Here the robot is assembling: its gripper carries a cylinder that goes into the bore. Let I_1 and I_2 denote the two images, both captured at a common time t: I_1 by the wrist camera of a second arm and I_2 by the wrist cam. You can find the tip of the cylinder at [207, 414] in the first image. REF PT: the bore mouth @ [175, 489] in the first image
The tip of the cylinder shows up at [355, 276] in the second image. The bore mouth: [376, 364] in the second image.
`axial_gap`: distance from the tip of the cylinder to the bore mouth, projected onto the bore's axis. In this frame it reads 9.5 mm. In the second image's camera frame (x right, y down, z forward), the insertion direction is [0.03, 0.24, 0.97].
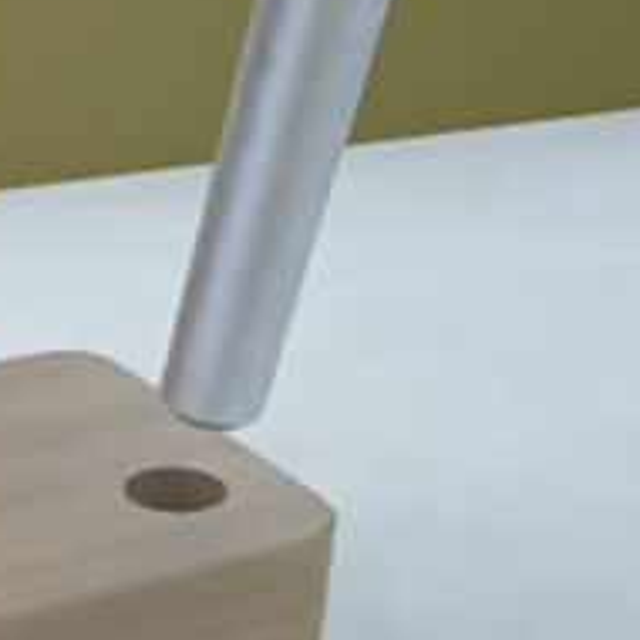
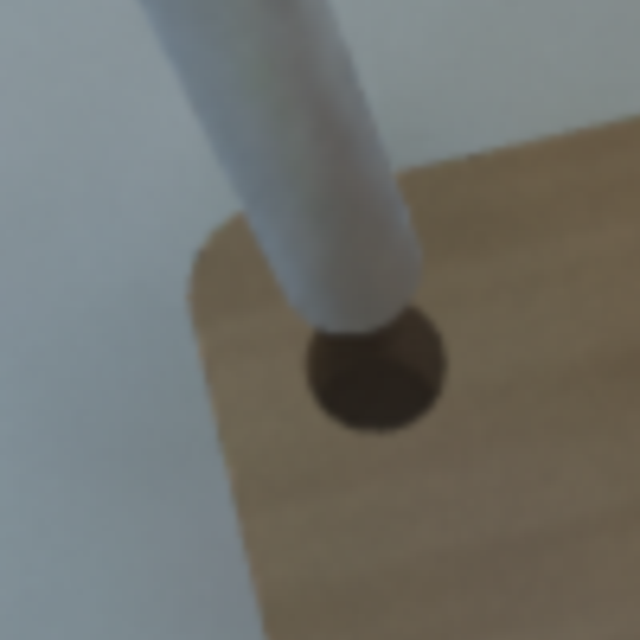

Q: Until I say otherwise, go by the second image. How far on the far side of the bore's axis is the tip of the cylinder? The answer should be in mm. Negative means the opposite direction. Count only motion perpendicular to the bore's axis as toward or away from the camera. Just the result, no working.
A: 4

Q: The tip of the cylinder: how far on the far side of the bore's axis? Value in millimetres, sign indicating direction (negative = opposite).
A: 4

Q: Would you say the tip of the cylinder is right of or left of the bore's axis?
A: left

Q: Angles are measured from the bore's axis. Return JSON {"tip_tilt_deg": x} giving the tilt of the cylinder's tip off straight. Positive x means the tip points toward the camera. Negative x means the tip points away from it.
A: {"tip_tilt_deg": 7}

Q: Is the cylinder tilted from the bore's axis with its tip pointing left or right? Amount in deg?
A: 8 degrees right
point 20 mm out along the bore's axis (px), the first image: [185, 292]
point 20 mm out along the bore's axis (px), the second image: [374, 286]
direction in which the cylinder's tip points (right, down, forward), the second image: [0.18, 0.34, 0.92]
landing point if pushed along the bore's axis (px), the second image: [357, 313]
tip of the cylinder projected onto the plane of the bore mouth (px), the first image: [201, 505]
